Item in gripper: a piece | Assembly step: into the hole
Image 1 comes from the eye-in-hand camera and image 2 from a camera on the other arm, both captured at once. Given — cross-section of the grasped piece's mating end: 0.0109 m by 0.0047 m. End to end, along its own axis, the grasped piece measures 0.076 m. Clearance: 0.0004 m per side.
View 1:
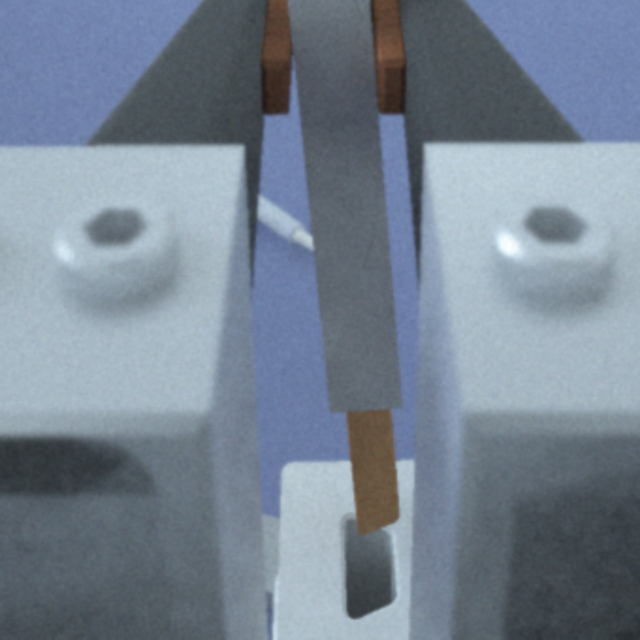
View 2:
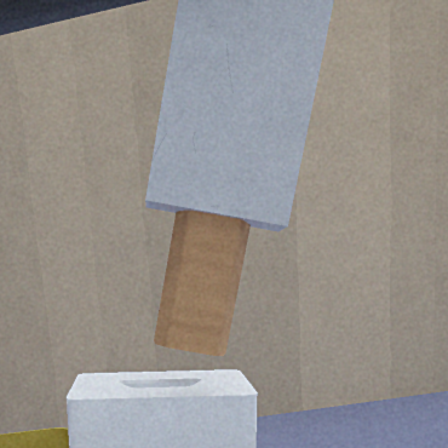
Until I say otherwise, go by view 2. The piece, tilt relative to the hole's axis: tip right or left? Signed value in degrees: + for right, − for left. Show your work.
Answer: Tip at (189, 350)
30 mm back along its center line: (229, 135)
If it were straight, that would be at (187, 128)
The difference has a component of 42.5 px right
At about 7.34 px/mm, that's 42.5 / 7.34 = 5.8 mm
Its tail end leans asin(5.8 / 30) = 11° that way, so its tip points left
So: -11
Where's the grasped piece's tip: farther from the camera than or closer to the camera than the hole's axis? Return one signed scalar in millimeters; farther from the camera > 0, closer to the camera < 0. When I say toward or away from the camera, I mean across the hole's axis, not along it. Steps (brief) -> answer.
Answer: View 2: tip at (189, 350), hole at (160, 383)
View 1: tip at (377, 498), hole at (369, 564)
Let g be the gap along the axis, d the offset away from view 2's camera, and s the offset to the right in view 2
s ≈ 4.4 mm
In view 2 it looks 4.6 mm out along the axis: 0.98 g + 0.19 d = 4.6
In view 1 it looks 0.8 mm across the axis (right is positive): -1.0 d - 0.02 s = 0.8
Solving: g = 4.9 mm, d = -0.9 mm
So: -0.9
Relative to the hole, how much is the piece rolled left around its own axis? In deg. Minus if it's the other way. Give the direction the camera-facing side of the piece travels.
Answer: 1
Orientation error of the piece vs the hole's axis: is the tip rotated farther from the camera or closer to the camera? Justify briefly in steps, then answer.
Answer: If it were straight, the piece would be seen about 82° from end-on
It's seen about 87° from end-on
Its tail end leans 87 - 82 = 5° farther from the camera, so its tip points closer to the camera
So: Closer
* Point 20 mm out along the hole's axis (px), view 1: (371, 436)
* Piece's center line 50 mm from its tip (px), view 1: (339, 79)
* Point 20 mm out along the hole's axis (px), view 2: (157, 244)
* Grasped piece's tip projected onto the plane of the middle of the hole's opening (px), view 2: (190, 383)
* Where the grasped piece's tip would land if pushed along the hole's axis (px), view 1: (377, 527)
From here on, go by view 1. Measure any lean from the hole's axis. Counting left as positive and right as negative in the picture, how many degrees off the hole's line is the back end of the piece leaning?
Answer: 5°
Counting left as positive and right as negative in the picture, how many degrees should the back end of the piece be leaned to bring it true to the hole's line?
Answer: -5°
